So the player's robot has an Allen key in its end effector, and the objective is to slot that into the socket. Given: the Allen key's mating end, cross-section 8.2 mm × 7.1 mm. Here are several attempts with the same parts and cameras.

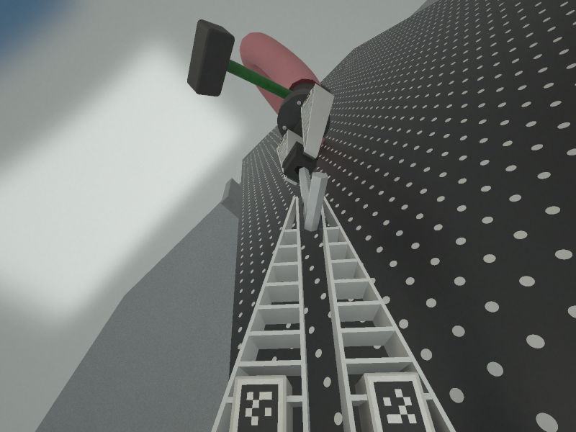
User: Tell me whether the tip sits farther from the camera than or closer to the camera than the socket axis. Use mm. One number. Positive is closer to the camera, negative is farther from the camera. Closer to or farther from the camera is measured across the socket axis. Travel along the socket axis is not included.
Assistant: 5.2
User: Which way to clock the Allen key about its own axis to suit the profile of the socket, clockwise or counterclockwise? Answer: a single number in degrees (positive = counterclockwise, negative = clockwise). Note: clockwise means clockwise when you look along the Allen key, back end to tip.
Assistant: -24
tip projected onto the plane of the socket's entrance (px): (303, 164)
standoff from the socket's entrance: 11.1 mm

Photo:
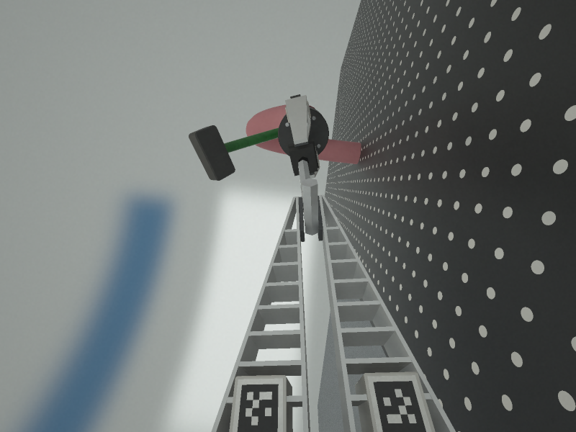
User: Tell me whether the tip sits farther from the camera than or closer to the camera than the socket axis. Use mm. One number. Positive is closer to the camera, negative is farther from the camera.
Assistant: 1.6
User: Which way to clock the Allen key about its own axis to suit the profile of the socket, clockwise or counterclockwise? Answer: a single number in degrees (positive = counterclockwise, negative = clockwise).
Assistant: 8
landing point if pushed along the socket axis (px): (302, 159)
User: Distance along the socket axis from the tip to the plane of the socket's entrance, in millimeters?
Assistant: Unclear at this size: roughly 0 to 17 mm. A closer look would help.

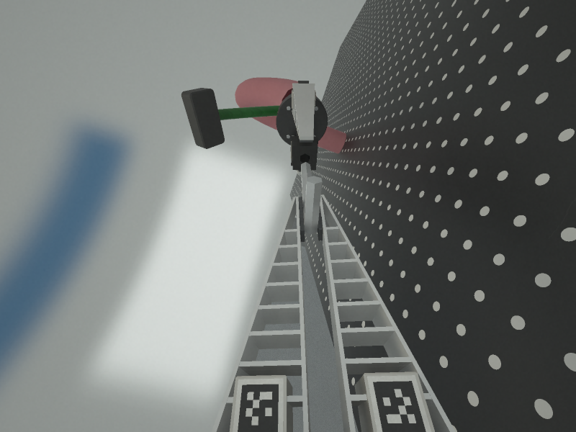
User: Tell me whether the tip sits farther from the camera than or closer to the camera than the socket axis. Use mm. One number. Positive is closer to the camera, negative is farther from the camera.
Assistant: 0.2
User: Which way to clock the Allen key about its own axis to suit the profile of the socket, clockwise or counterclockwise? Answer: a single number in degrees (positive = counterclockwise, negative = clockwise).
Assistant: 0
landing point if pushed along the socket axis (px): (304, 158)
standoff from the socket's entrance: 17.2 mm

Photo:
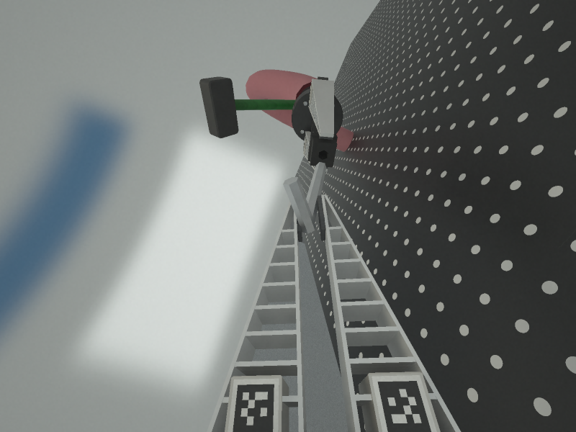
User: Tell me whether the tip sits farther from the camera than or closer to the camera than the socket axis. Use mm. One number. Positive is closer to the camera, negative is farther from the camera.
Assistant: 0.8
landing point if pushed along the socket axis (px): (319, 154)
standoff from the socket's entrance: 23.3 mm

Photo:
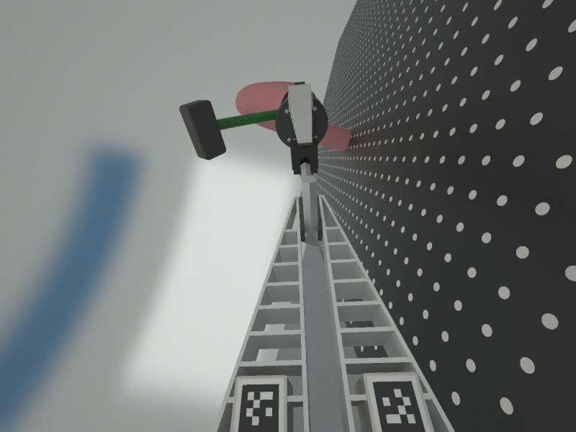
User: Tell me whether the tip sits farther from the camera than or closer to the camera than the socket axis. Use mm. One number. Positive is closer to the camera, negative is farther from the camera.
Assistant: -0.1
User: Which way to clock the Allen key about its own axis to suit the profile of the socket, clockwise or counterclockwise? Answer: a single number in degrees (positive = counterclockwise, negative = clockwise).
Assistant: 0
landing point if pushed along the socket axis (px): (304, 162)
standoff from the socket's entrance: 9.9 mm
